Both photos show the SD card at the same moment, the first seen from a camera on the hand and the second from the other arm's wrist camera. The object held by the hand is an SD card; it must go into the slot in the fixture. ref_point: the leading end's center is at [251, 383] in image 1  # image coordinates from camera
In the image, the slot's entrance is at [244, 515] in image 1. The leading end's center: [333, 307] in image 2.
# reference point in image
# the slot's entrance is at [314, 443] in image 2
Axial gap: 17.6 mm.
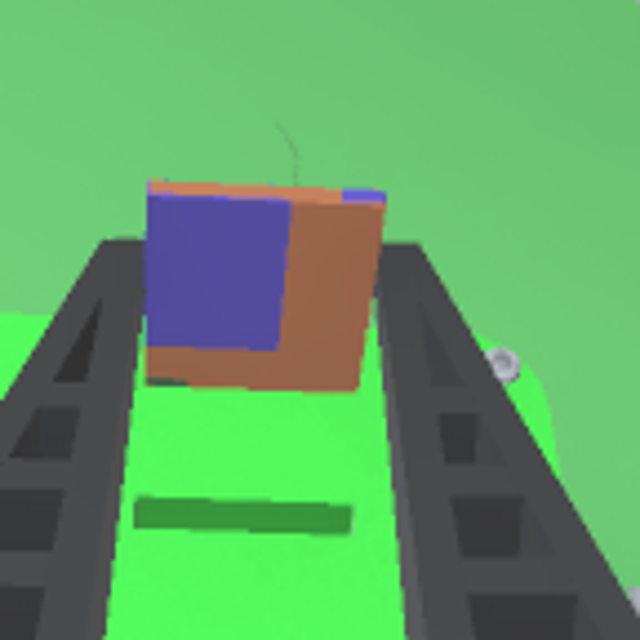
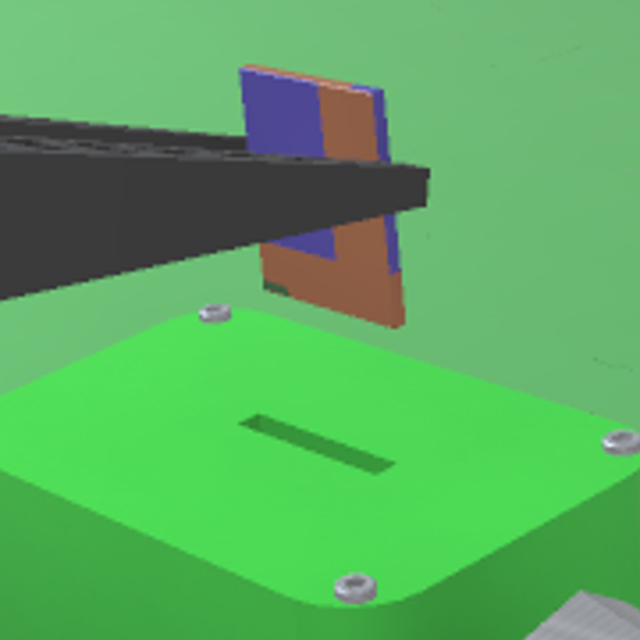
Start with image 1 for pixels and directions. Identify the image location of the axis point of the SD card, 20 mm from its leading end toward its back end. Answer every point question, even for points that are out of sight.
[260, 269]
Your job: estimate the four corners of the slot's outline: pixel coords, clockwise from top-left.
[134, 495], [354, 504], [355, 536], [132, 527]
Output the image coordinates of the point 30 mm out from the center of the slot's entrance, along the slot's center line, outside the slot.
[257, 360]
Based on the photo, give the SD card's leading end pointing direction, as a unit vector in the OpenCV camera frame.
[-0.05, 0.78, 0.62]
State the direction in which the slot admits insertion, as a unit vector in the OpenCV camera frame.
[-0.05, 0.78, 0.62]
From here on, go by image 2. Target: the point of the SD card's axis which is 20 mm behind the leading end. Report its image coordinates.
[318, 165]
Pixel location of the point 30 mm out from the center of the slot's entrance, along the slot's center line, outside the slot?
[292, 234]
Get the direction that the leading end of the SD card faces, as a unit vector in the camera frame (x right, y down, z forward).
[0.17, 0.93, 0.33]
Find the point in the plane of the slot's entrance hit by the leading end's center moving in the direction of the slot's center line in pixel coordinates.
[345, 427]
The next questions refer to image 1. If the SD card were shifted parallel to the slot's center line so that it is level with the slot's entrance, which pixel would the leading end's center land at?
[244, 470]
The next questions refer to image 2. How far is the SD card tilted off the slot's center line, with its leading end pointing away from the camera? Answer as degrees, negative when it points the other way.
0
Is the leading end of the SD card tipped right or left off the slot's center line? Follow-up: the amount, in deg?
0 degrees
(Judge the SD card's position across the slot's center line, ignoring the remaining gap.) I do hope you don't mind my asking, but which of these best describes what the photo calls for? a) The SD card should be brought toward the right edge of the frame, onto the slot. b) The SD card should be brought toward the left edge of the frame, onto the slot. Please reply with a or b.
b
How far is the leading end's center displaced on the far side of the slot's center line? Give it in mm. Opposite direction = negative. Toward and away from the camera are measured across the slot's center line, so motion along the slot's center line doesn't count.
4.1
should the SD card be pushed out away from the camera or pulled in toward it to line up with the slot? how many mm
pulled in toward the camera, 4.1 mm
